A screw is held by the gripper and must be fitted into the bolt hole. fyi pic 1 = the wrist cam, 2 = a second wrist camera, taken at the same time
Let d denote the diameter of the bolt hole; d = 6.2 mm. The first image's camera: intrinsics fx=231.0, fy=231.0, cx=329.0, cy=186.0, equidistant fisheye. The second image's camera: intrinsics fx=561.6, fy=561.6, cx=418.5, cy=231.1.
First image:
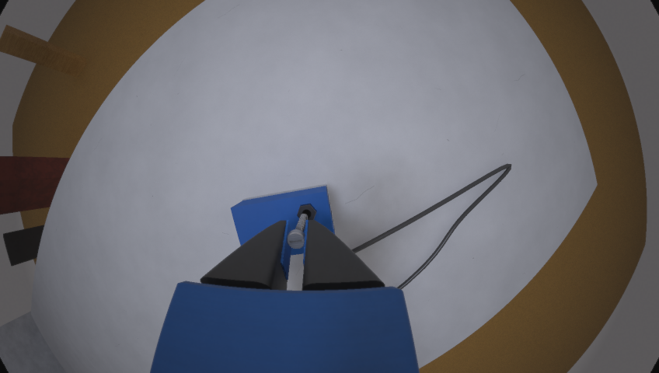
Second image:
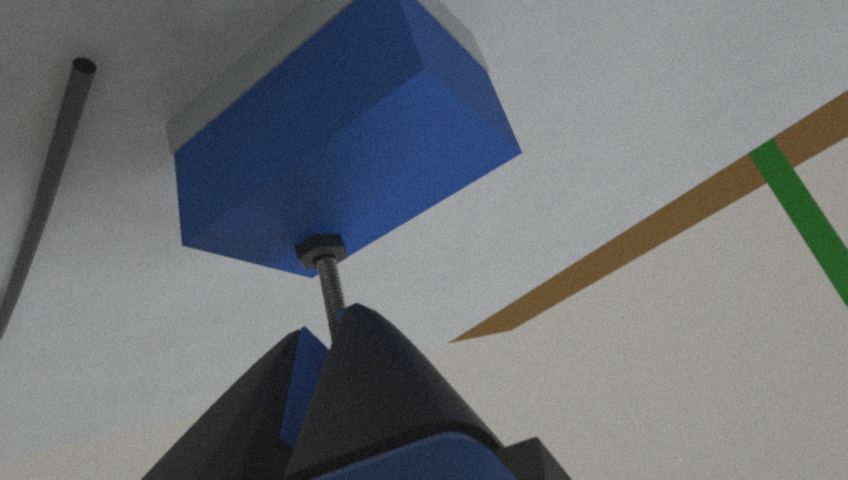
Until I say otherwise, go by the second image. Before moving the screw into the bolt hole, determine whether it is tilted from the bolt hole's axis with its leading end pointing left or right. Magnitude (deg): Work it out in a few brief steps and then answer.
Leading end at (326, 262)
10 mm back along its center line: (333, 297)
If it were straight, that would be at (334, 299)
The difference has a component of 0.6 px left
At about 4.29 px/mm, that's 0.6 / 4.29 = 0.1 mm
Its tail end leans asin(0.1 / 10) = 1° that way, so its leading end points right
=> 1° right
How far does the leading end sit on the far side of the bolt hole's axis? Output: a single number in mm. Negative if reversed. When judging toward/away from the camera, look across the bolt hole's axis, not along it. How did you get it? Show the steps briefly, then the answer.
The second image: leading end at (326, 262), bolt hole at (323, 259)
The first image: leading end at (304, 217), bolt hole at (306, 214)
Let g be the gap along the axis, d the offset away from the second image's camera, and s the offset to the right in the second image
s ≈ 0.5 mm
In the second image it looks 0.8 mm out along the axis: 0.9 g + 0.44 d = 0.8
In the first image it looks 2.4 mm out along the axis: 0.28 g - 0.95 d - 0.16 s = 2.4
Solving: g = 1.9 mm, d = -2.1 mm
=> -2.1
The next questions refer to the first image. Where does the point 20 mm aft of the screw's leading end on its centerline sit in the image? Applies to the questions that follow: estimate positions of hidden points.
(299, 229)
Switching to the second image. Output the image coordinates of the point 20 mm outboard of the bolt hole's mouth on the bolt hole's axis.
(339, 334)
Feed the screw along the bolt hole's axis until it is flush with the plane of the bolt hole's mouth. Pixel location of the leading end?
(325, 255)
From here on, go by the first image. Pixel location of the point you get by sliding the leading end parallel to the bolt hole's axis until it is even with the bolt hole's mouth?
(304, 216)
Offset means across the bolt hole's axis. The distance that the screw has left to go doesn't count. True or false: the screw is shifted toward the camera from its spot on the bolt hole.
False
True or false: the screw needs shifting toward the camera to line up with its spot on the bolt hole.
True
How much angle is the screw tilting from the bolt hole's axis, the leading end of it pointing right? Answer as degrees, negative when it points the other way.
0
